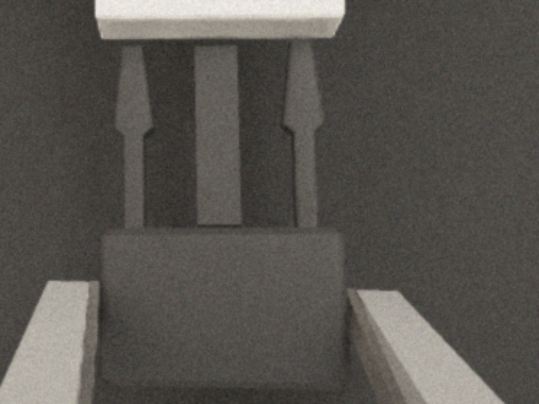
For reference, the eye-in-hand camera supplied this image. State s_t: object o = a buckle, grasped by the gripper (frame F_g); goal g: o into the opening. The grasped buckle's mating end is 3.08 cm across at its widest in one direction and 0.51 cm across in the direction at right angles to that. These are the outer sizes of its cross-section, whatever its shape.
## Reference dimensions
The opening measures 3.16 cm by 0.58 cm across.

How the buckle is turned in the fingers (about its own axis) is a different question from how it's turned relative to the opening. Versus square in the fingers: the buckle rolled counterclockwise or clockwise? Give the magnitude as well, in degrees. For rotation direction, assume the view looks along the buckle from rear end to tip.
counterclockwise, 7°
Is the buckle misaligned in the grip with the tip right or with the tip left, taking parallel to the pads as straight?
left
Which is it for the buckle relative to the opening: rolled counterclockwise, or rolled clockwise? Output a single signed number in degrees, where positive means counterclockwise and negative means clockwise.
+2
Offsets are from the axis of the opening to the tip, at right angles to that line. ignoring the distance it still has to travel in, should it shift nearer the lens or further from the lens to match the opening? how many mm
nearer the lens, 5.0 mm
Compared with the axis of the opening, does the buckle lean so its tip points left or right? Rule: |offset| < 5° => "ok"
ok
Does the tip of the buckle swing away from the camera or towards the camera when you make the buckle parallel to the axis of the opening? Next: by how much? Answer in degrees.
away, 5°
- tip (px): (215, 47)
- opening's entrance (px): (216, 28)
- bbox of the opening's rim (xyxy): [106, 20, 331, 36]
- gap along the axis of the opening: 1.0 mm
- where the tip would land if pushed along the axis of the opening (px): (215, 40)
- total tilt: 5°
